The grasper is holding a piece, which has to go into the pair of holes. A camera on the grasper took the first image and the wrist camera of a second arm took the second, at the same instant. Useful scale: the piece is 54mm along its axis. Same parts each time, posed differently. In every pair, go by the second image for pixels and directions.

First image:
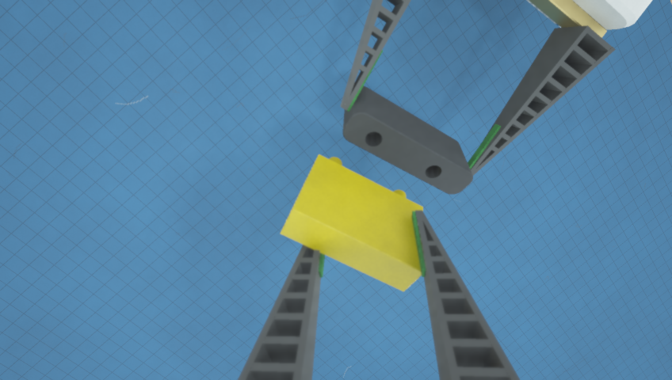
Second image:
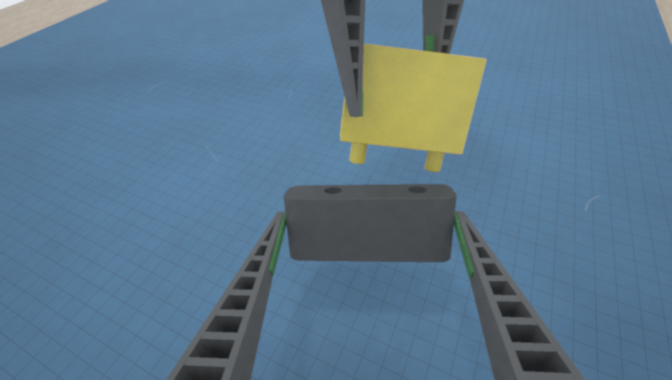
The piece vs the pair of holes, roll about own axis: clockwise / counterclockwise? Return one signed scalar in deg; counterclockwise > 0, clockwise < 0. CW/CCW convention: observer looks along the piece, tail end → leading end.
6

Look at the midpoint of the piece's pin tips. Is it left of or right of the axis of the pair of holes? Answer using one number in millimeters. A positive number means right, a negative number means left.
9.2

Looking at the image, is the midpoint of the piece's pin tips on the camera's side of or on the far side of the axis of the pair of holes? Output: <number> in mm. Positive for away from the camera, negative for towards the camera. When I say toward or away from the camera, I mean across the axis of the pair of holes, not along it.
20.0

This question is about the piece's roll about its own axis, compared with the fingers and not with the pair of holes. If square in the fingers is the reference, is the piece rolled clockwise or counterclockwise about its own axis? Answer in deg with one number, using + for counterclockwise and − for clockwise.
-30

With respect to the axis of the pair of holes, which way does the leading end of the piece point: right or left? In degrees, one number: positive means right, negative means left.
-9

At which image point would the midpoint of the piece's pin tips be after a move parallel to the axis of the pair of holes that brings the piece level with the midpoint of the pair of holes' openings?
(394, 176)

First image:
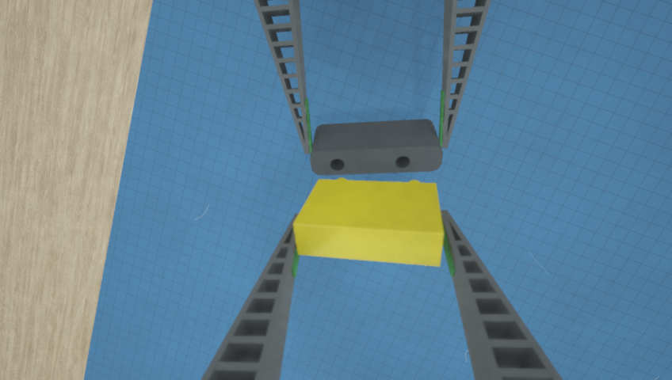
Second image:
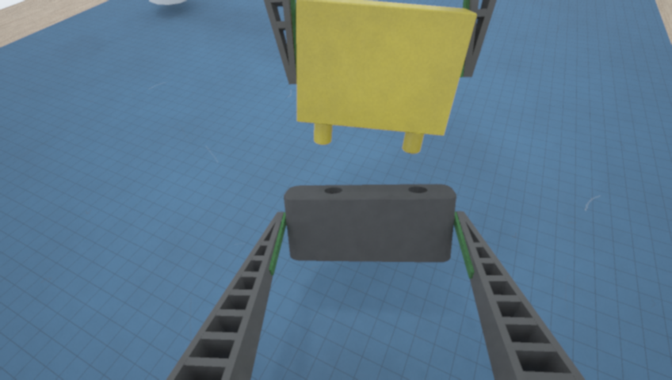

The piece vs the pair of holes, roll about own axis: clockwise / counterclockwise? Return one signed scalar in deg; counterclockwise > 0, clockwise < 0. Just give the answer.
0

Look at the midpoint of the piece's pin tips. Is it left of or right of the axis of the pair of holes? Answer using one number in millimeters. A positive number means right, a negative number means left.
-3.6

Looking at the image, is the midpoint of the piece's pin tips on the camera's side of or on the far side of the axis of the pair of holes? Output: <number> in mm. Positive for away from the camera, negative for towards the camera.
-1.0

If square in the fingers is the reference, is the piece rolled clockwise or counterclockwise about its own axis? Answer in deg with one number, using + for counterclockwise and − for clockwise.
-1

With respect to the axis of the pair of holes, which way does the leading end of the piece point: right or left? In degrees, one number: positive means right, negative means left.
-7

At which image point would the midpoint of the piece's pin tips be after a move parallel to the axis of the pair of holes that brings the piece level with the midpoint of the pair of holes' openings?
(367, 190)

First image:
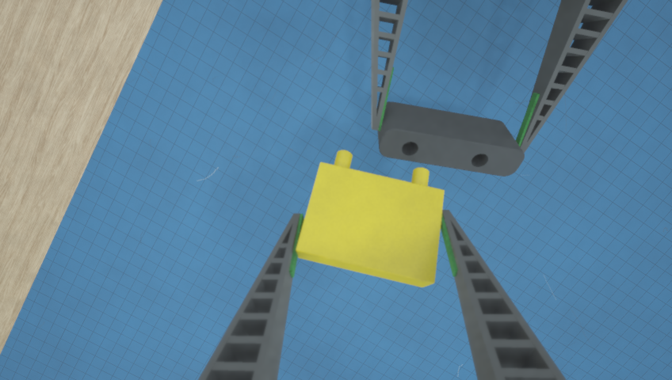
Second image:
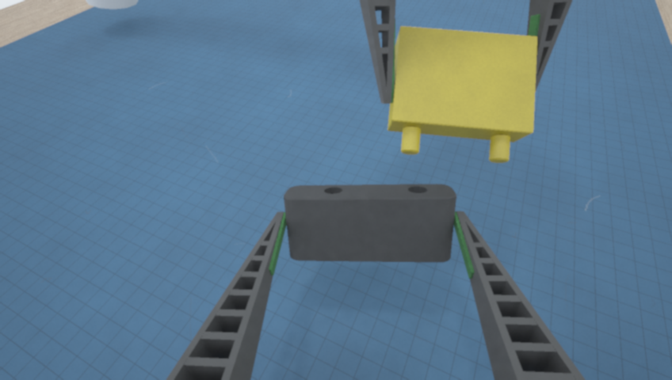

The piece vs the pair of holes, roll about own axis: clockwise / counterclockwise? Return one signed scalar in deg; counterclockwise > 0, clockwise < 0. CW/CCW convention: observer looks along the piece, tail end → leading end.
2

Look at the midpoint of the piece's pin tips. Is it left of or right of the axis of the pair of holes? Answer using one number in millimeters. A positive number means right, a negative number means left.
33.8

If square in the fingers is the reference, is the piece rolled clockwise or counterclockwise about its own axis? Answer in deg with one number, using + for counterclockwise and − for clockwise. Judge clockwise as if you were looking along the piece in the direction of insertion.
-9

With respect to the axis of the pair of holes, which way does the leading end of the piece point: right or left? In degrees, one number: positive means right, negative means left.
-2

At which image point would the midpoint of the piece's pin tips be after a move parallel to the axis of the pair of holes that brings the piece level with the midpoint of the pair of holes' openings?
(451, 188)
